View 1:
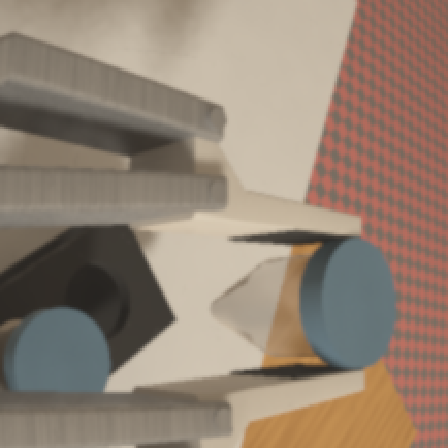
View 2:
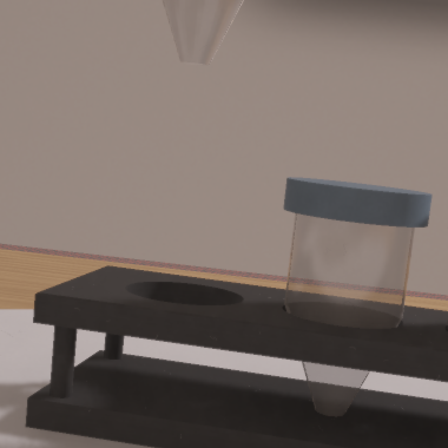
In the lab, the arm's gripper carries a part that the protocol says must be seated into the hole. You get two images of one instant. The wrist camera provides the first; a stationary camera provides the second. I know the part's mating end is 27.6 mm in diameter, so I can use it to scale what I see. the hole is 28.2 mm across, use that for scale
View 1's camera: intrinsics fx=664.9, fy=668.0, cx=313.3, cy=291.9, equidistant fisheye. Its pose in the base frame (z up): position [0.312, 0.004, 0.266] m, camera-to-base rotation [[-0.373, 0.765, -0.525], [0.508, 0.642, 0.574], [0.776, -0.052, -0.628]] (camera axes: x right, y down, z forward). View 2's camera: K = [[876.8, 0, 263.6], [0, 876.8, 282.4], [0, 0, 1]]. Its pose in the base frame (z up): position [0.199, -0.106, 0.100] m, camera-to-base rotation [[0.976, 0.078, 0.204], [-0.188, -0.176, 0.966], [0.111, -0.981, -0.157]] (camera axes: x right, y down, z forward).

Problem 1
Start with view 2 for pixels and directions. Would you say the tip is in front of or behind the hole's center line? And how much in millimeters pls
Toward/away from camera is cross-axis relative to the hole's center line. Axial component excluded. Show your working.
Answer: View 2: tip at (194, 64), hole at (184, 292)
View 1: tip at (218, 310), hole at (98, 301)
Let g be the gap along the axis, d the offset away from view 2's camera, and s the offset to the right in view 2
s ≈ -3.0 mm
In view 2 it looks 54.6 mm out along the axis: 0.98 g + 0.18 d = 54.6
In view 1 it looks 5.5 mm across the axis (down is positive): 0.76 d + 0.65 s = 5.5
Solving: g = 53.9 mm, d = 9.8 mm
=> 9.8 mm behind

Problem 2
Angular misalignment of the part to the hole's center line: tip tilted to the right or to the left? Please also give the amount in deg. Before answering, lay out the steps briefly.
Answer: Tip at (194, 64)
10 mm back along its center line: (198, 20)
If it were straight, that would be at (198, 20)
The difference has a component of 0.0 px to the right
At about 4.24 px/mm, that's 0.0 / 4.24 = 0.0 mm
Its rear end leans asin(0.0 / 10) = 0° that way
=> 0°

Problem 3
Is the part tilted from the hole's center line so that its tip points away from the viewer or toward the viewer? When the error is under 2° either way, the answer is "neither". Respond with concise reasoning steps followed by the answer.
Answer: Tip at (194, 64)
10 mm back along its center line: (198, 20)
If it were straight, that would be at (198, 20)
The difference has a component of 0.0 px away from the viewer
At about 0.54 px/mm, that's 0.0 / 0.54 = 0.0 mm
Its rear end leans asin(0.0 / 10) = 0° that way
=> neither

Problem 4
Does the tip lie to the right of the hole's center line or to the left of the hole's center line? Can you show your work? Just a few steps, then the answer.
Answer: Tip at (194, 64), hole at (184, 292)
Gap along the axis ≈ 53.8 mm
Pushed straight in, it lands at (173, 284)
Its miss has a component of 12.3 px to the left
Scale that way ≈ 4.13 px/mm
Offset = 12.3 / 4.13 = 3.0 mm
=> left

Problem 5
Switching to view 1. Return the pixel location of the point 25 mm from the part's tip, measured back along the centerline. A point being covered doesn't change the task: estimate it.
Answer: (278, 307)

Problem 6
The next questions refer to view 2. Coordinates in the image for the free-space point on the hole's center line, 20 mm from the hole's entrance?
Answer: (193, 209)

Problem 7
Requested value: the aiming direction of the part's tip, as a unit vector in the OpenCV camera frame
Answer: [-0.11, 0.98, 0.16]

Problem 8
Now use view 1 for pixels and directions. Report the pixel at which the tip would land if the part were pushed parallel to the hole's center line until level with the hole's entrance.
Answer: (119, 315)
